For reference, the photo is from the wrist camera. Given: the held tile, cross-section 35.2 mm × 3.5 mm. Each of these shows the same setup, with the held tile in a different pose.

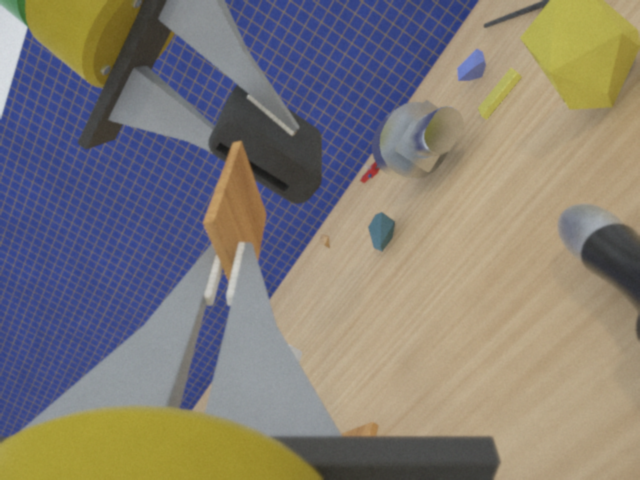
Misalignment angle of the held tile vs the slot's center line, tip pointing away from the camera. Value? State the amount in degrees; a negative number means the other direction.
0.2

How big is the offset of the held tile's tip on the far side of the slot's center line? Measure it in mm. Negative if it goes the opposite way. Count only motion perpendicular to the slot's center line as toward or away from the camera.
0

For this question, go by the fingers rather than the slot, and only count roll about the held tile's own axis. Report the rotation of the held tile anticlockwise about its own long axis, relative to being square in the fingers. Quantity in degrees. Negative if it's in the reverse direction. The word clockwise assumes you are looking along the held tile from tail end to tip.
12.5
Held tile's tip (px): [250, 180]
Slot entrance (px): [253, 168]
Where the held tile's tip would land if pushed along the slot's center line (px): [253, 167]

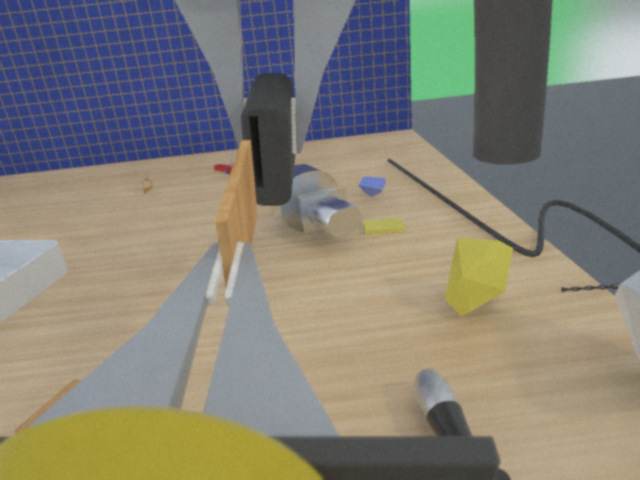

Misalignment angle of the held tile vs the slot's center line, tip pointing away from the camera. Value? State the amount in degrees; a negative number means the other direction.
0.0

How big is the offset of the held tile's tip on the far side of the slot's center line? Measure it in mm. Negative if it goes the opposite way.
0

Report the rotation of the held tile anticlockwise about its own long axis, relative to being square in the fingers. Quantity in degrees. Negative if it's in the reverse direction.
0.0
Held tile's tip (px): [249, 179]
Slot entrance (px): [256, 153]
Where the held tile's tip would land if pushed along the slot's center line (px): [256, 153]

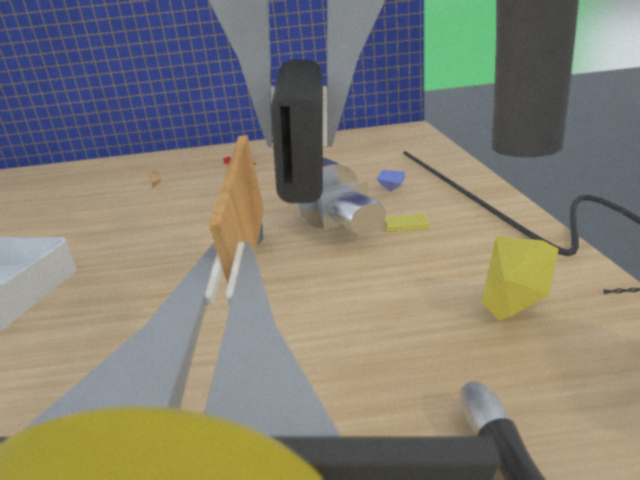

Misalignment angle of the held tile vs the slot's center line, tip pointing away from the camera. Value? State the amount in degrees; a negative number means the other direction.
-2.2

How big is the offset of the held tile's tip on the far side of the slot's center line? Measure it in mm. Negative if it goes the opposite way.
10

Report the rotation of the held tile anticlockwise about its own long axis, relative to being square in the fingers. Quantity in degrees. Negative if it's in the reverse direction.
6.3
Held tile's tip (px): [252, 174]
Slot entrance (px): [286, 146]
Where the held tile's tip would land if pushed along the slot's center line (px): [255, 162]

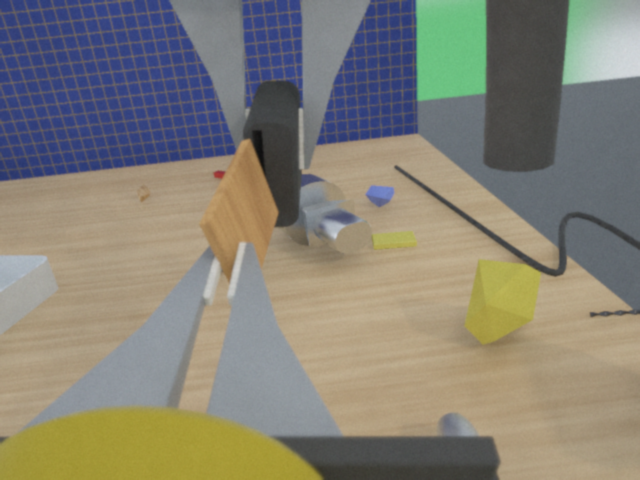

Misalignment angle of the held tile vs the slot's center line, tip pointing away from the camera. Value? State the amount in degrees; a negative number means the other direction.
-2.3

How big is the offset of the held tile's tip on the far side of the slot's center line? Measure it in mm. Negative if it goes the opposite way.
3

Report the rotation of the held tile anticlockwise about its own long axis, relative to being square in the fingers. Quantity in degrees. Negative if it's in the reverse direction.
15.4
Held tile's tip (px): [260, 178]
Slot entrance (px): [260, 170]
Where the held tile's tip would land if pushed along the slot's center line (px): [261, 177]
